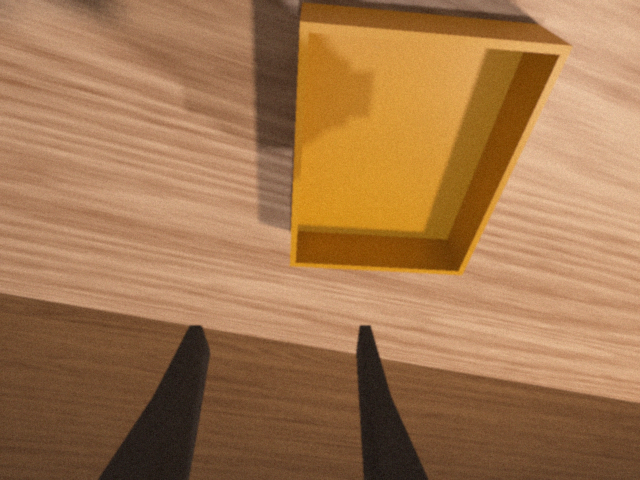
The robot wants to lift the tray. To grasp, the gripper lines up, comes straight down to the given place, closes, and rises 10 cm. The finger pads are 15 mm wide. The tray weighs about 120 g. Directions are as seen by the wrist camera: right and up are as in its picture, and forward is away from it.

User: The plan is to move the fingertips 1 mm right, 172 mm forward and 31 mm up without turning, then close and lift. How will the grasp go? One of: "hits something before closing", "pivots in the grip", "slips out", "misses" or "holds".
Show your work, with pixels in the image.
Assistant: Open fingertips: (275, 238) and (336, 238)
Their height above the table: 11 mm
Way in: a finger hits the tray at (337, 268).
Answer: hits something before closing
